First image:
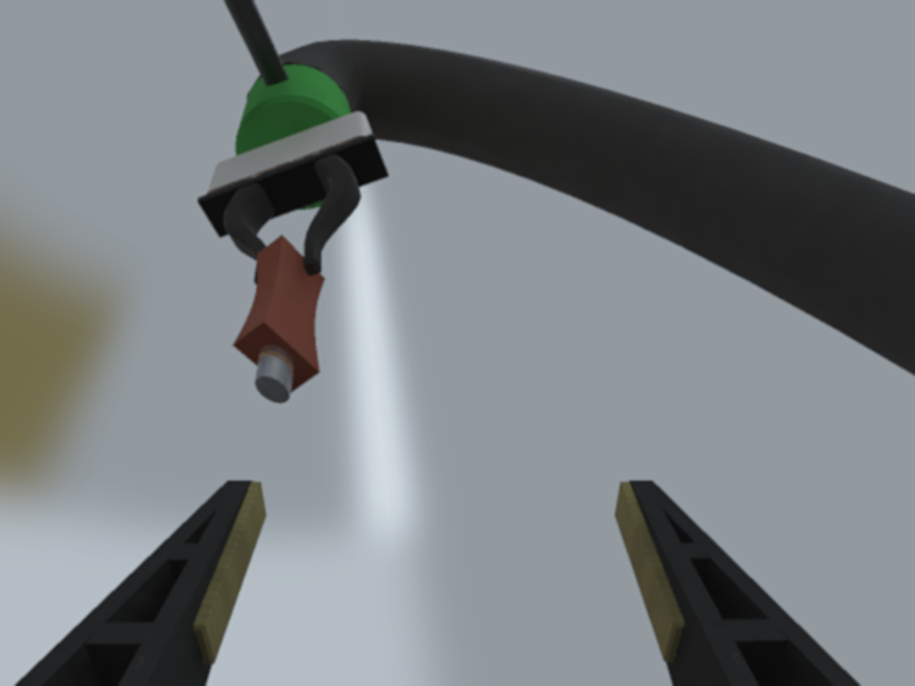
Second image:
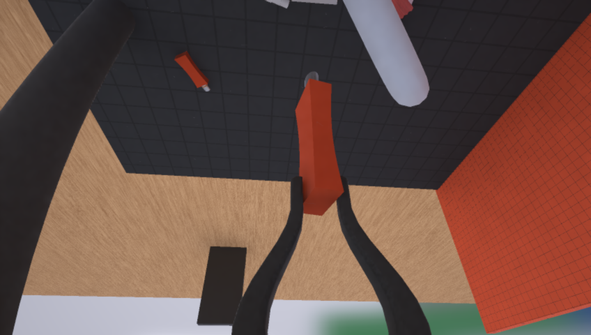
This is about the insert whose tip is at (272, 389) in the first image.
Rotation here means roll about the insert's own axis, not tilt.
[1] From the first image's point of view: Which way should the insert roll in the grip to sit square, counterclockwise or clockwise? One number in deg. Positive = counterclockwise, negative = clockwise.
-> -18
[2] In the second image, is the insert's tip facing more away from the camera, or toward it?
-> Away
